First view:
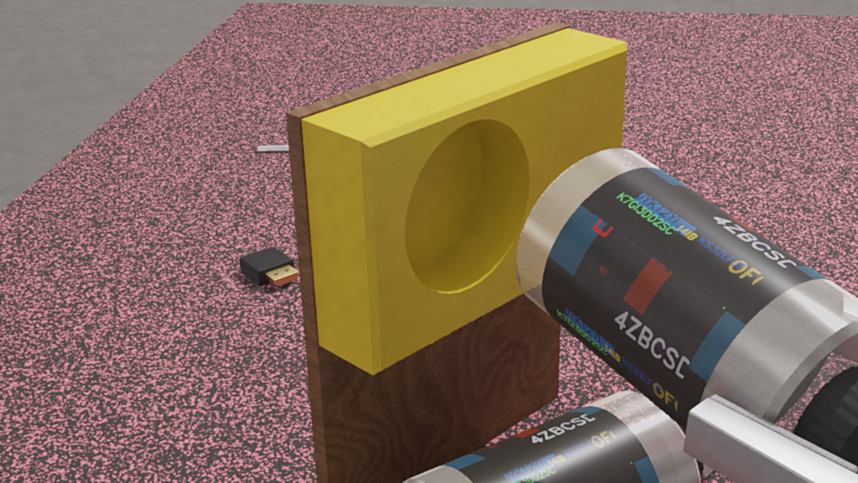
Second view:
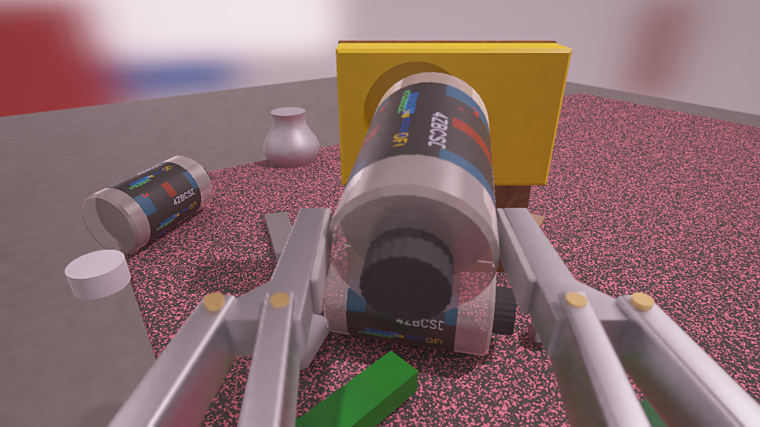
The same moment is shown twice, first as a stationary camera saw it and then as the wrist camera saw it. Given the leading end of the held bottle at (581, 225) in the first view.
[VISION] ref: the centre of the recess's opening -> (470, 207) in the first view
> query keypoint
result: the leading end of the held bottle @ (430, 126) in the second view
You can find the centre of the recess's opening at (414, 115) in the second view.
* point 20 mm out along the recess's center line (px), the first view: (518, 226)
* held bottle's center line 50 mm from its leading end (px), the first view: (707, 319)
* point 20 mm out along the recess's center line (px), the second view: (417, 125)
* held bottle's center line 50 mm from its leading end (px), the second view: (421, 186)
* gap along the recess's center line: 40 mm
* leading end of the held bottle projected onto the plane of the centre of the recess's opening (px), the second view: (422, 105)
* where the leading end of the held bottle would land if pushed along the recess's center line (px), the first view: (479, 187)
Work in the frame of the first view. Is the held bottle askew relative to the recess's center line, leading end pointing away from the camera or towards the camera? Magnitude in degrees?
away, 3 deg
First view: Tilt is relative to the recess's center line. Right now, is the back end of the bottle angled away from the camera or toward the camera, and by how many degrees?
Toward the camera, 3 degrees
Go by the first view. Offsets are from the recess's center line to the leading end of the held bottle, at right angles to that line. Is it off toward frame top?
Yes
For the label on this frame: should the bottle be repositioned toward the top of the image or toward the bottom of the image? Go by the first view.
Bottom
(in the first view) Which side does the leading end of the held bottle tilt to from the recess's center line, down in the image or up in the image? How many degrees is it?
up, 13 deg
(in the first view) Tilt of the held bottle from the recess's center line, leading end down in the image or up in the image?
up
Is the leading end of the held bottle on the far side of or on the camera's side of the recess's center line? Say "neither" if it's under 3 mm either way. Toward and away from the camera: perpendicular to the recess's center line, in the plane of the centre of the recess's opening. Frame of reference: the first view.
neither
